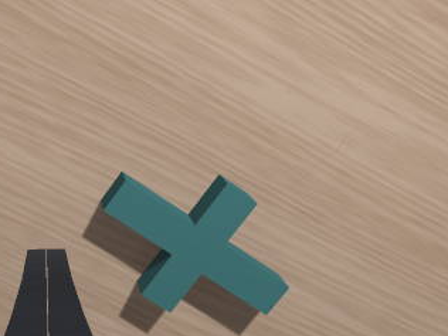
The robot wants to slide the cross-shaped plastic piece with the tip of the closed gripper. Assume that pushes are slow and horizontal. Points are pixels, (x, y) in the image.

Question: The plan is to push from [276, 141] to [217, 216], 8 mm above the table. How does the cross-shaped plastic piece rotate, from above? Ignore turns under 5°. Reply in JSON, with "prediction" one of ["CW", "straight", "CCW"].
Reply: {"prediction": "straight"}
